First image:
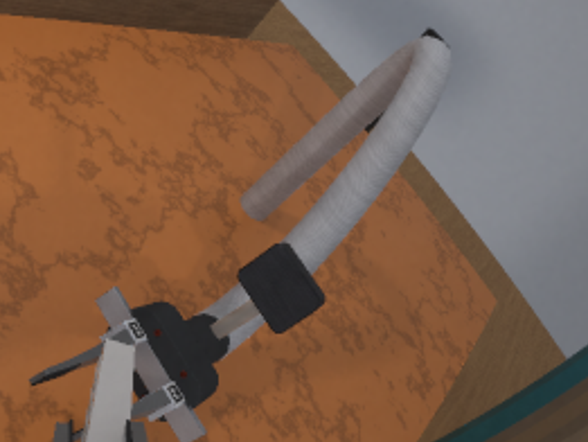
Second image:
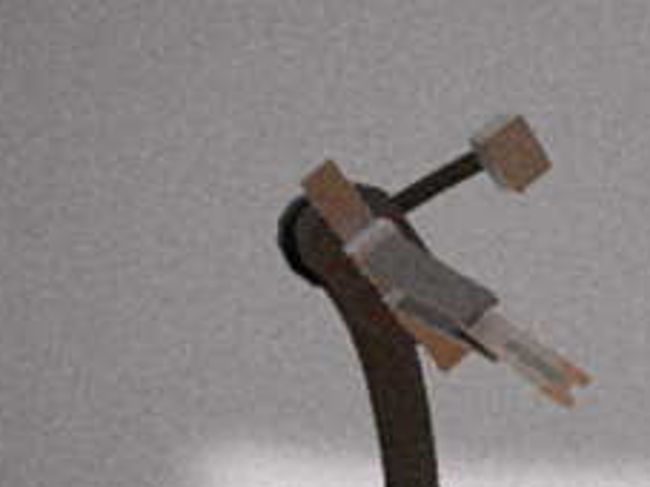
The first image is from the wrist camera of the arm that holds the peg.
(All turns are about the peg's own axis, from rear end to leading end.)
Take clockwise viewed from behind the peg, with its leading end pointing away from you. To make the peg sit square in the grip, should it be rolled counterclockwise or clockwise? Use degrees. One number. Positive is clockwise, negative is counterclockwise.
-17.5
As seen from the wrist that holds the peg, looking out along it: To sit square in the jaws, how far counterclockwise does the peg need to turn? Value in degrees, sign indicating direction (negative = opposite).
17.5
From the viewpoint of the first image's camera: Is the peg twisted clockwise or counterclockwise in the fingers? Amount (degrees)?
17.5 degrees clockwise
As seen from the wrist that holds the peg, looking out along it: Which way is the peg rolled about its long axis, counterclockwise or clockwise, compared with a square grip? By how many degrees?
17.5 degrees clockwise
